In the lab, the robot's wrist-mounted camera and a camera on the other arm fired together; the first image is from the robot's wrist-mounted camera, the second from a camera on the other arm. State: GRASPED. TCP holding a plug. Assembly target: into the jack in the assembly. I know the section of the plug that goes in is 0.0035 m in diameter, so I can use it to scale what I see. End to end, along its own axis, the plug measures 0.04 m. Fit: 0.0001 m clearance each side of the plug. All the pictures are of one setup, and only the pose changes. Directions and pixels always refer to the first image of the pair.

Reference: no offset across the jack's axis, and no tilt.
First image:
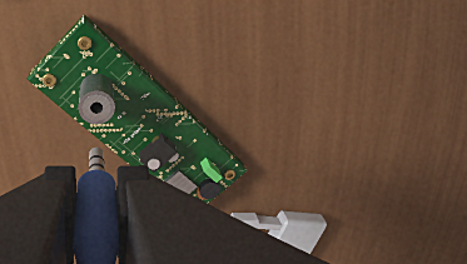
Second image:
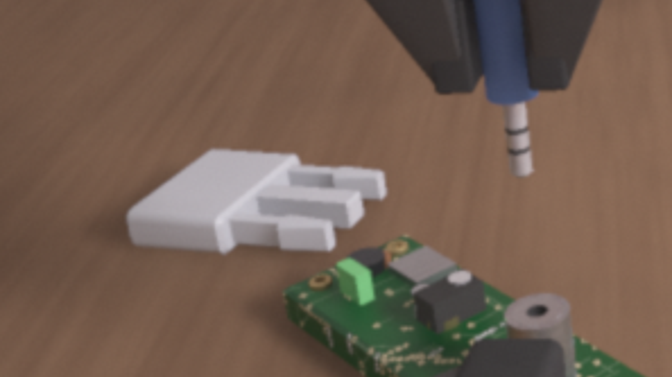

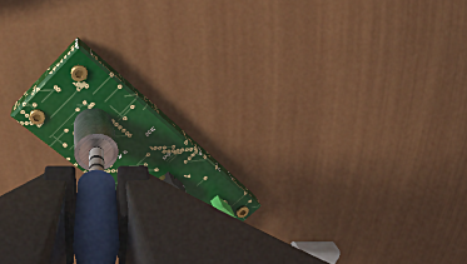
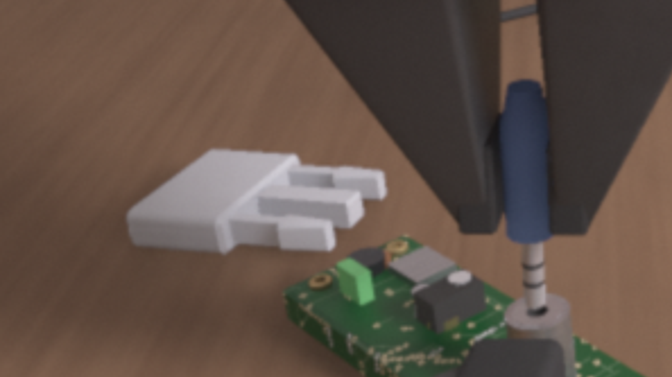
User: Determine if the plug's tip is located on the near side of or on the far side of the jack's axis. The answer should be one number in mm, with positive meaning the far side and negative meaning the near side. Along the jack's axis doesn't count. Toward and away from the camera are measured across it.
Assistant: -1.6
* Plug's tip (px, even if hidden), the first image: (96, 152)
